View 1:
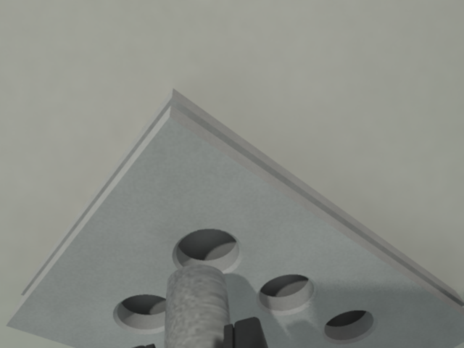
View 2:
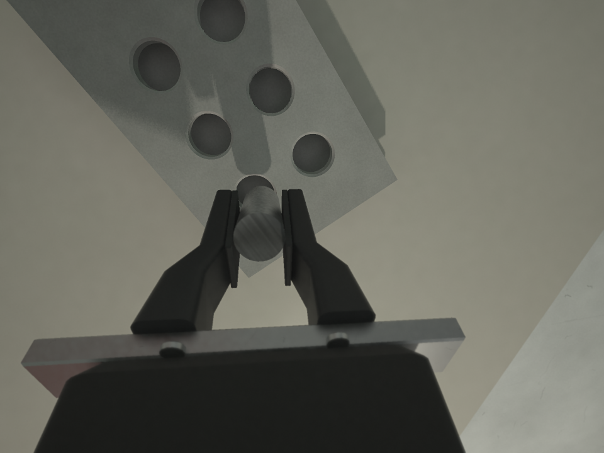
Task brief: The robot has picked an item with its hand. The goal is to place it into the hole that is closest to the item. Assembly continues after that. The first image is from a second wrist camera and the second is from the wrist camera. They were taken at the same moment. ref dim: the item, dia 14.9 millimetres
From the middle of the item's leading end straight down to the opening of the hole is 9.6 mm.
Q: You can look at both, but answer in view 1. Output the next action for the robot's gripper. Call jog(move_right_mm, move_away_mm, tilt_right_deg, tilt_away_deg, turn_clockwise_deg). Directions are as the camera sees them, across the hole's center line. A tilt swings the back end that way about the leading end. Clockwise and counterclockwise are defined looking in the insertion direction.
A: jog(3.2, 0.1, -1, -4, 0)

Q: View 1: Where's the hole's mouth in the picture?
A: (208,255)

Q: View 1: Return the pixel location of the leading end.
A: (196,283)

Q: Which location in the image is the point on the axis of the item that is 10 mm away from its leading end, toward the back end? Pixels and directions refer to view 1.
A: (198,320)

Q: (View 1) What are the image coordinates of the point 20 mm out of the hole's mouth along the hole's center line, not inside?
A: (211,319)

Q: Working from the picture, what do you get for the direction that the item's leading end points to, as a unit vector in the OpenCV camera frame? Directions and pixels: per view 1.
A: [-0.11, -0.60, 0.79]

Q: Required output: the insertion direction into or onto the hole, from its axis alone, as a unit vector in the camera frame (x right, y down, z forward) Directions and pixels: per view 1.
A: [-0.09, -0.54, 0.83]

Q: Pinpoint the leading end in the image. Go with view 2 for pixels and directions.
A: (261,203)

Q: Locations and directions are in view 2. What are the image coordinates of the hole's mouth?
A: (255,195)

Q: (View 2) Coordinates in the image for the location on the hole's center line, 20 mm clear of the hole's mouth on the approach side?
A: (253,208)

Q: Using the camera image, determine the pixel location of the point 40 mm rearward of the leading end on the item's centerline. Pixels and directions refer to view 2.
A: (259,232)

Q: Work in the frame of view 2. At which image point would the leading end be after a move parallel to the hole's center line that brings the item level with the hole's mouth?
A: (262,197)

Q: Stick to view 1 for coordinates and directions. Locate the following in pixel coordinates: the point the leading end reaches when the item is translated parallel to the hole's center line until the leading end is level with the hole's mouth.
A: (196,255)
